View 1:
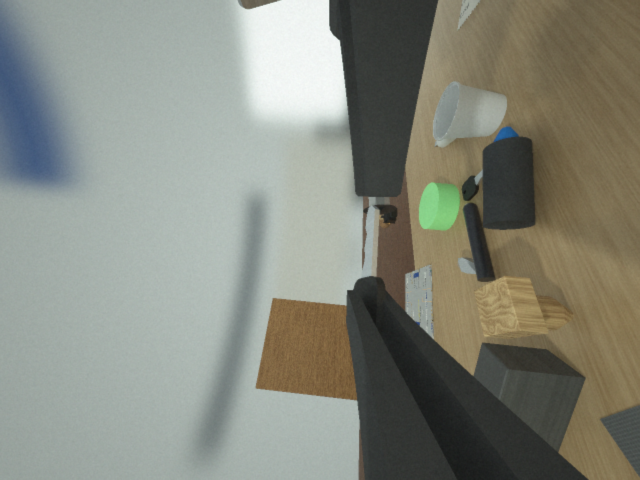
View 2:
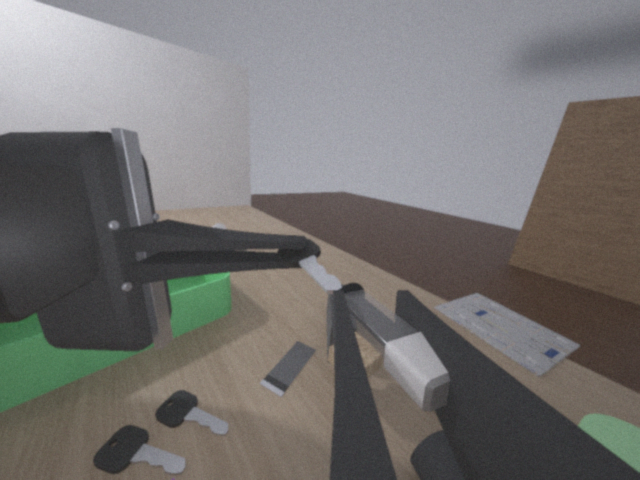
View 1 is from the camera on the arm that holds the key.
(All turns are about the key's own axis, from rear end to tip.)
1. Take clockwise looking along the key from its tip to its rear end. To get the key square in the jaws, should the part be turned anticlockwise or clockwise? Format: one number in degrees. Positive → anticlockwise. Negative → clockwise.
-15

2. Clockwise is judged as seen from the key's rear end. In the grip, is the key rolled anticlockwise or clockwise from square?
Clockwise
